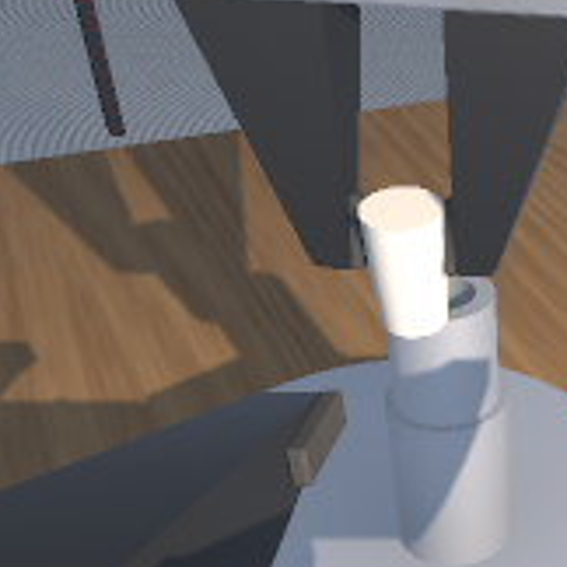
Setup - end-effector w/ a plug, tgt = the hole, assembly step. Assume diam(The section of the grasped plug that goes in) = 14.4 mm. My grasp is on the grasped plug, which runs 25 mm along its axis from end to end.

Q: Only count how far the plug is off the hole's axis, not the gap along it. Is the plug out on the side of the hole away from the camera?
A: No

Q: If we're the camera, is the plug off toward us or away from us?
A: toward us

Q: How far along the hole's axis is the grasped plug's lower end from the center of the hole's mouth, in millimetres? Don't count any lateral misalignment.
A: 0.9 mm

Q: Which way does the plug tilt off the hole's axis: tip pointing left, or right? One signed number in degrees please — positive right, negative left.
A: 1

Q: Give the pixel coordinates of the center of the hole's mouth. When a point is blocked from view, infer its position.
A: (439, 292)

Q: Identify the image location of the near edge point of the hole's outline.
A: (441, 311)

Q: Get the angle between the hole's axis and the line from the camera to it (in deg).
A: 60°

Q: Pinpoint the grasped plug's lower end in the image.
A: (415, 317)

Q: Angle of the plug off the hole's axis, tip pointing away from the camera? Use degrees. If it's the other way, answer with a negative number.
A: 6

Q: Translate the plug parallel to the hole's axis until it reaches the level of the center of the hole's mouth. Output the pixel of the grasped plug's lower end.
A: (415, 321)

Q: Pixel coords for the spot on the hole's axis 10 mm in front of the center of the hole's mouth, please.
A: (436, 249)
